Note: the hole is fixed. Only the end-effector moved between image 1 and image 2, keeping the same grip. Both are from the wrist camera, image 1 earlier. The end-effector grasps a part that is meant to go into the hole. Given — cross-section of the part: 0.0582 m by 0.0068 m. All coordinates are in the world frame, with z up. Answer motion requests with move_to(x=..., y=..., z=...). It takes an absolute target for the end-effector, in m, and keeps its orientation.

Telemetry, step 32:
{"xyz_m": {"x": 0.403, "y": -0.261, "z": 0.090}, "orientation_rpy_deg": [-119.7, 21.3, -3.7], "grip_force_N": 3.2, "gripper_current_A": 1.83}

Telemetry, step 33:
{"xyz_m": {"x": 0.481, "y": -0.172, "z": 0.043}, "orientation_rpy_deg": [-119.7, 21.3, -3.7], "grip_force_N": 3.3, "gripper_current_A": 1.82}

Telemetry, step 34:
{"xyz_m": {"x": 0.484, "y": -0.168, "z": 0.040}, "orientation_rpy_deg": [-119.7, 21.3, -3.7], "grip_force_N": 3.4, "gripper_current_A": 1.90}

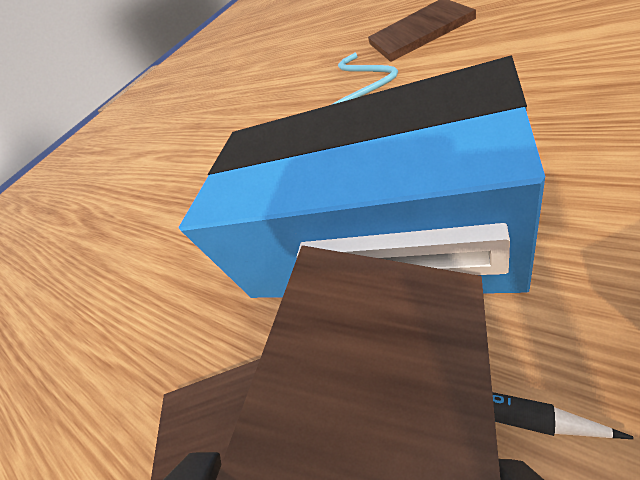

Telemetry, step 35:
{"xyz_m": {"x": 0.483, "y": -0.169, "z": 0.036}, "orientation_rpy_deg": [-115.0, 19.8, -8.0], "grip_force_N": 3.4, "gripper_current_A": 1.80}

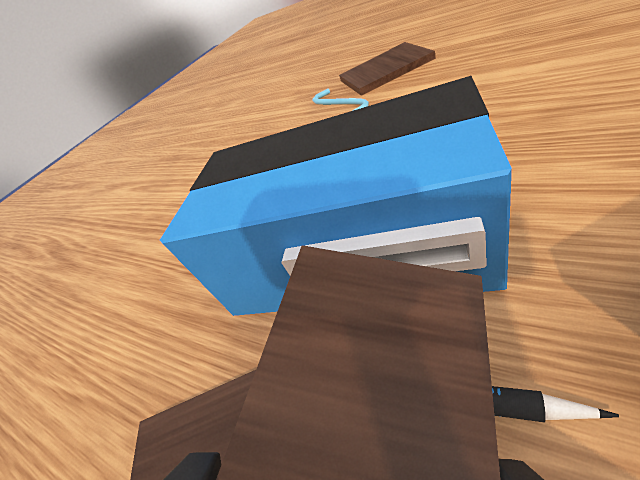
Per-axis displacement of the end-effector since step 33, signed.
{"x": 0.002, "y": 0.003, "z": -0.007}
